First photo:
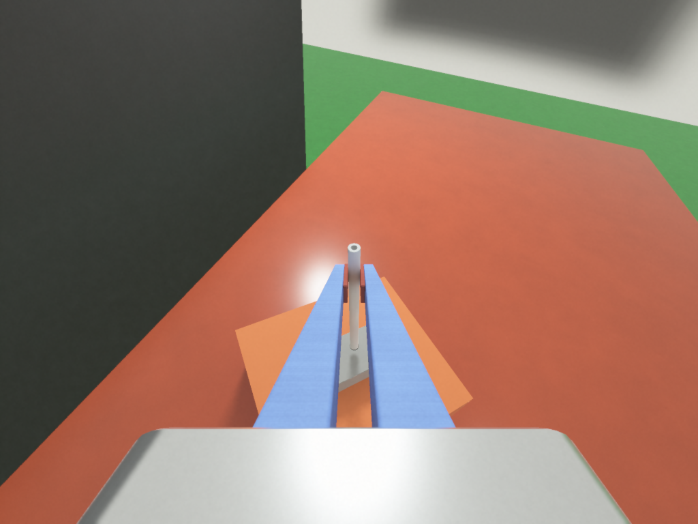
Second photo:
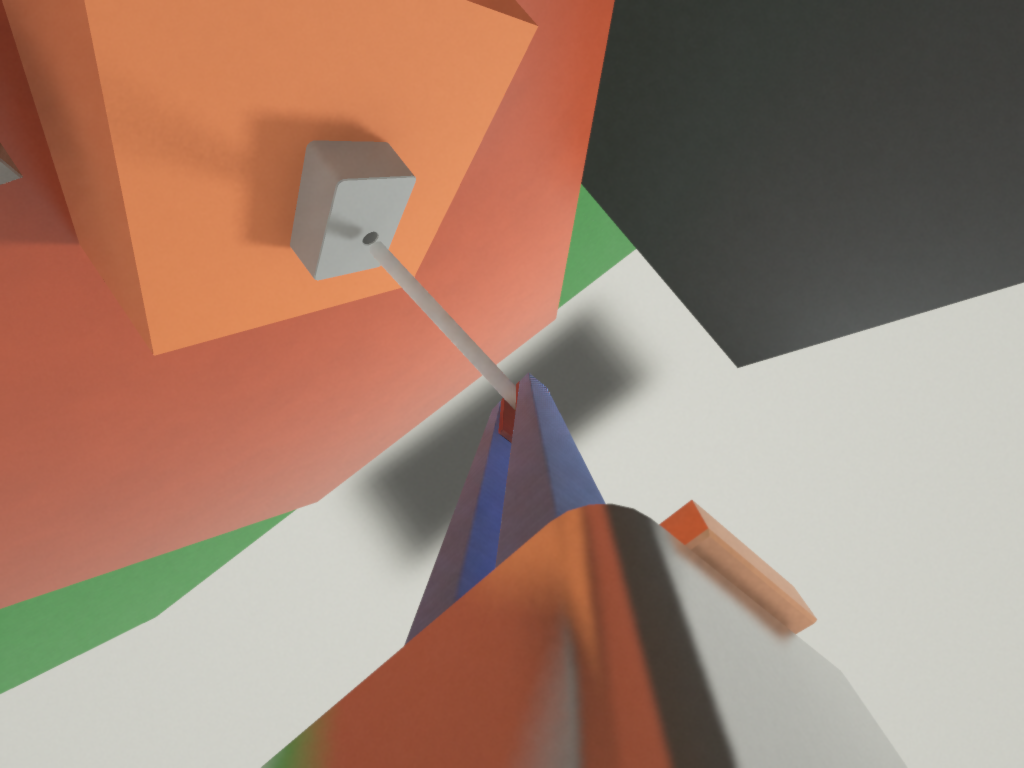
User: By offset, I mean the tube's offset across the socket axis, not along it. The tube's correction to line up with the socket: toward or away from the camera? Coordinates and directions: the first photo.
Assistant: Away

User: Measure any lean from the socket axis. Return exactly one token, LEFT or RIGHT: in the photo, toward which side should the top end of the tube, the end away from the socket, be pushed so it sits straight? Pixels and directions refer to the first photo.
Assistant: RIGHT
